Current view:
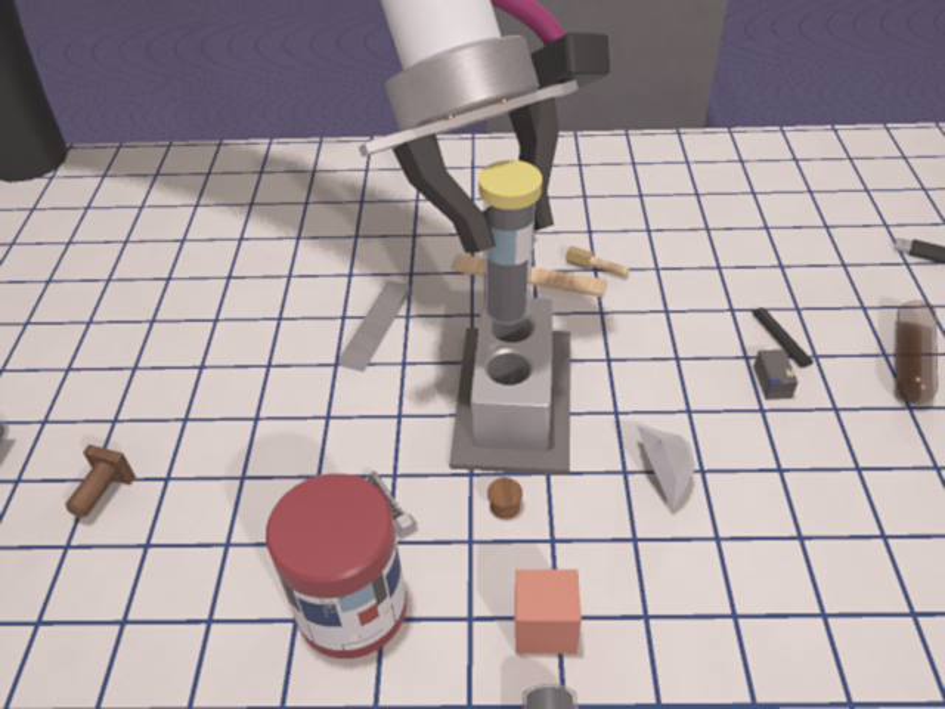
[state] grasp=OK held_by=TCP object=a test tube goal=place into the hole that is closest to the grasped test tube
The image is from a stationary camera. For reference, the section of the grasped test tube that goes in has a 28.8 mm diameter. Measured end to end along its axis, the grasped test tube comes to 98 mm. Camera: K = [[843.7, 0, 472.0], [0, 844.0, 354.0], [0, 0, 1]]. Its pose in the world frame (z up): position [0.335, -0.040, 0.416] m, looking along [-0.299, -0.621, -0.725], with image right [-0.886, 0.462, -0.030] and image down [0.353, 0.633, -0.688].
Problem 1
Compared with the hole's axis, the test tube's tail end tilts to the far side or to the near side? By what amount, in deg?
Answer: far side, 1°

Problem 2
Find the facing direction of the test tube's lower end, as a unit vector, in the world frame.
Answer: [0.03, 0.00, -1.00]

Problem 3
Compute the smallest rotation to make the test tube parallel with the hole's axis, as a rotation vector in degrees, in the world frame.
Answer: [0, 2, 0]

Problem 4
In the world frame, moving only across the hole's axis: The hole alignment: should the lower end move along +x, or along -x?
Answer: +x

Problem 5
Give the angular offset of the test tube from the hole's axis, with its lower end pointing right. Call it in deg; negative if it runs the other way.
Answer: -1

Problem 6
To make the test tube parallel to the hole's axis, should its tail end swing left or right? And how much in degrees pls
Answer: left, 1°

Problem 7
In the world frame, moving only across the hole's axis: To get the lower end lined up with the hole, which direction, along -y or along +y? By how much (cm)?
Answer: +y, 0.6 cm

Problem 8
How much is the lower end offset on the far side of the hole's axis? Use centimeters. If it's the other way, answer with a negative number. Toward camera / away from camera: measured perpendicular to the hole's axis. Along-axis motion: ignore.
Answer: +0.6

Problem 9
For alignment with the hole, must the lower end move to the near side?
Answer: yes
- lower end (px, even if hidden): [506, 310]
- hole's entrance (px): [508, 366]
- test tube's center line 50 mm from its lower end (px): [508, 247]
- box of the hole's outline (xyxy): [486, 350, 530, 383]
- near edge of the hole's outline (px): [508, 383]
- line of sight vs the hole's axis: 43°
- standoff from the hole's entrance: 4.5 cm
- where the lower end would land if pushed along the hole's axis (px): [506, 360]
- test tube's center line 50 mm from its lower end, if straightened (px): [506, 248]
